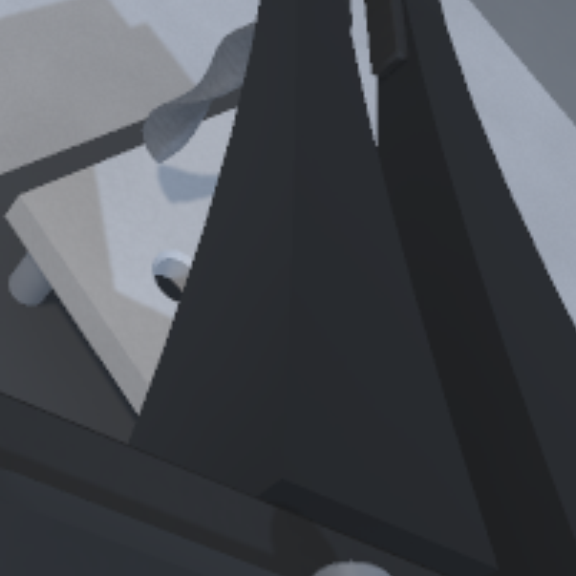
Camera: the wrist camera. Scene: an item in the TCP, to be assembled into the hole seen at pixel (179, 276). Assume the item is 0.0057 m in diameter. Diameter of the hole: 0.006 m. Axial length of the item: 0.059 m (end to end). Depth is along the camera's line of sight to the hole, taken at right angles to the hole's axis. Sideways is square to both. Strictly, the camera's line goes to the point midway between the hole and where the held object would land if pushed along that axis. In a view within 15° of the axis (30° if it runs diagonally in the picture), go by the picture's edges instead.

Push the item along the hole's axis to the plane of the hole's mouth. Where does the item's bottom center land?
(121, 184)
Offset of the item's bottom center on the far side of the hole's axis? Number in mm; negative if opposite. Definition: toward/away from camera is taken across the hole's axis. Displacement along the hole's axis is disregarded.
6
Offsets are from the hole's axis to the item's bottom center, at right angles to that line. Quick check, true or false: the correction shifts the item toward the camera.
True
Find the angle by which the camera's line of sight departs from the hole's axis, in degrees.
45.1 deg
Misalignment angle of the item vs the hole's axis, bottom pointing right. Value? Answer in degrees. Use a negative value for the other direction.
-6.2
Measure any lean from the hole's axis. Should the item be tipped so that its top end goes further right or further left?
left
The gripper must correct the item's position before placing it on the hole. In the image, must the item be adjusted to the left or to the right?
To the right
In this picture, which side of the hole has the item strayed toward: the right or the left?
It has strayed toward the left.
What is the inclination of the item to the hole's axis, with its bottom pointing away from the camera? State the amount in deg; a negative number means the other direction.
-6.6
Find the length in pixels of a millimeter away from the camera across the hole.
6.2
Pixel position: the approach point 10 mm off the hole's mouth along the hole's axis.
(219, 228)
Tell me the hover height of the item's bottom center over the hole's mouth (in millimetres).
8 mm
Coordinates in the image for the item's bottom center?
(152, 143)
